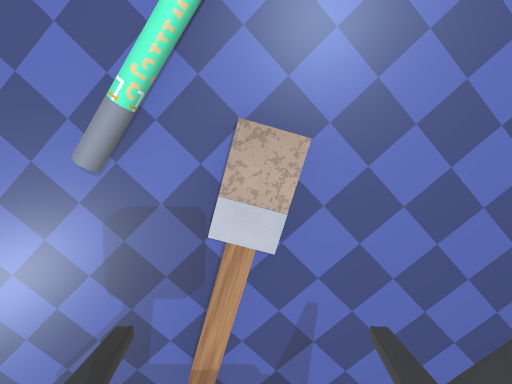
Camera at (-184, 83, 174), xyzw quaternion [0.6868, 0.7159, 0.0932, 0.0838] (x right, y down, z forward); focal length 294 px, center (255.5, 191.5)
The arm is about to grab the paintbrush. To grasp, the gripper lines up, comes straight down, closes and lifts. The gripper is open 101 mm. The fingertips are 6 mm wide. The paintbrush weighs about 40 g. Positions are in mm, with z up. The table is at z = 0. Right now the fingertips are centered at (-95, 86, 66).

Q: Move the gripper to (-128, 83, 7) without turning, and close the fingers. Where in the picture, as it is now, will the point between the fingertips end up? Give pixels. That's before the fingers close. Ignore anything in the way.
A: (250, 213)

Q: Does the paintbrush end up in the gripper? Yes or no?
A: Yes

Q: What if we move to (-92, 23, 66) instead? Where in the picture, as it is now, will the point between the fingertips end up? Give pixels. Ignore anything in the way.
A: (104, 331)

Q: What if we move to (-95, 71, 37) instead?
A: (224, 289)

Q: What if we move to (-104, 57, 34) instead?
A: (198, 270)

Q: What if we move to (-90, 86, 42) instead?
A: (252, 305)
